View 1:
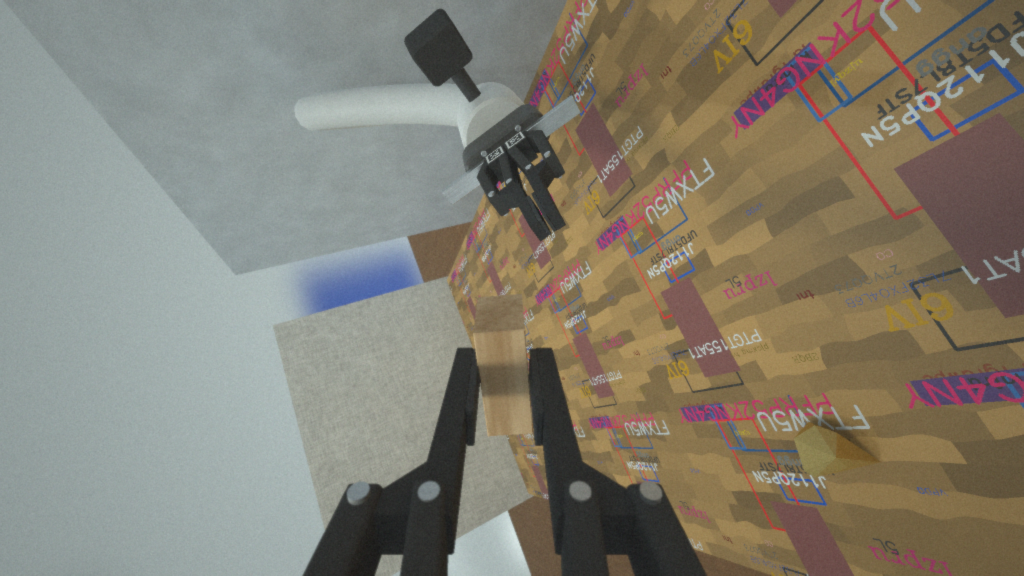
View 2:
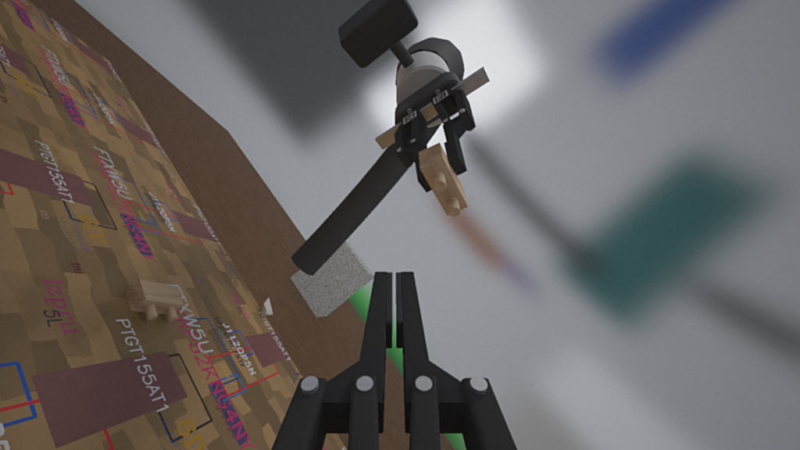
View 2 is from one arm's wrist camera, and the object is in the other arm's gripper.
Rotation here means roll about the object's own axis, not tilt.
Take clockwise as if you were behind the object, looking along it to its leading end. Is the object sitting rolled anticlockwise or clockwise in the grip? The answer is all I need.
anticlockwise
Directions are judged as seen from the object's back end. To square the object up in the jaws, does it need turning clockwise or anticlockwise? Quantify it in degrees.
clockwise, 5°
